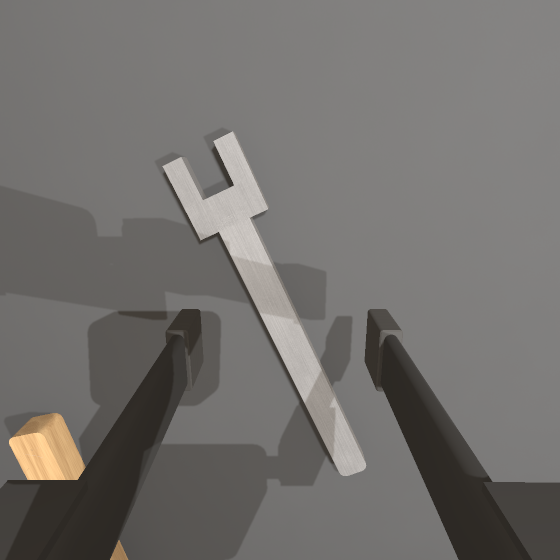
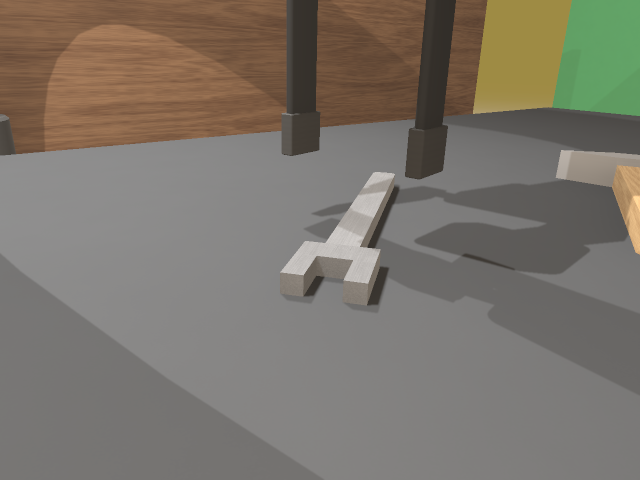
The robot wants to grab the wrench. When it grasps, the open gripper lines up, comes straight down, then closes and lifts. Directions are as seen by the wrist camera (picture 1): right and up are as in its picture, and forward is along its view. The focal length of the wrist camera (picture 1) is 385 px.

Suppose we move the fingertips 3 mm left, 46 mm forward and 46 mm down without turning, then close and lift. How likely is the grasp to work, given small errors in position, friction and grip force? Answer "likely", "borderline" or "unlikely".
unlikely
